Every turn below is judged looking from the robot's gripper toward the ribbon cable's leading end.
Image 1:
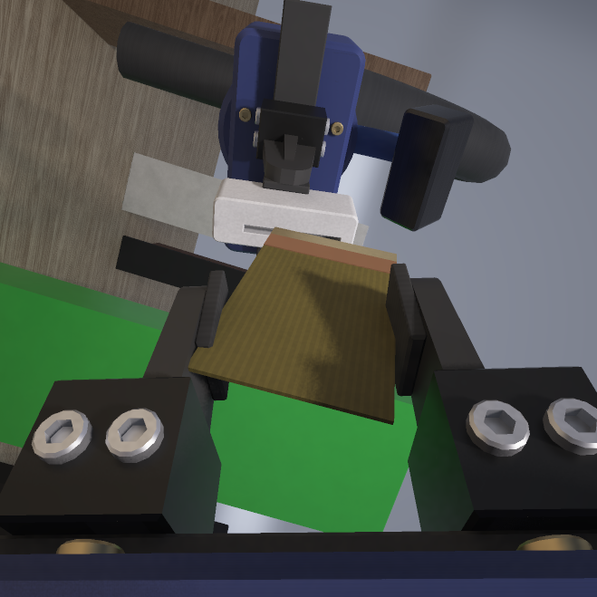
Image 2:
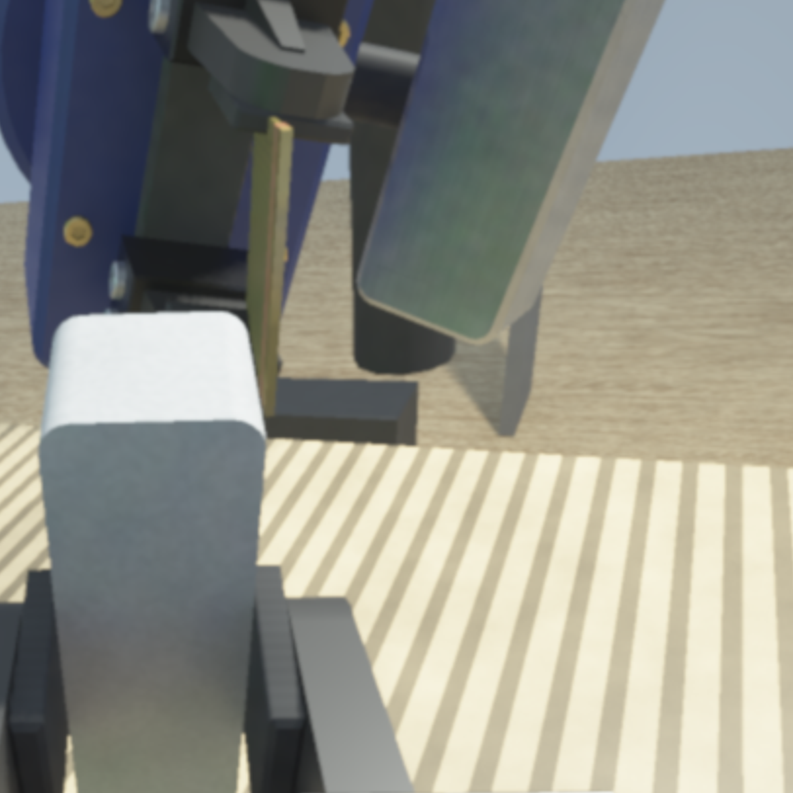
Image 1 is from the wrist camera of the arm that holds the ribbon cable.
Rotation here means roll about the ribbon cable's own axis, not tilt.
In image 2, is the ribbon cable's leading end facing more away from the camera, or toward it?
toward
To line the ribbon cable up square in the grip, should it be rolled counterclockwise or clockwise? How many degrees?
counterclockwise, 11 degrees
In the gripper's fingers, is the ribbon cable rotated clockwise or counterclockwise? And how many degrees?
clockwise, 11 degrees
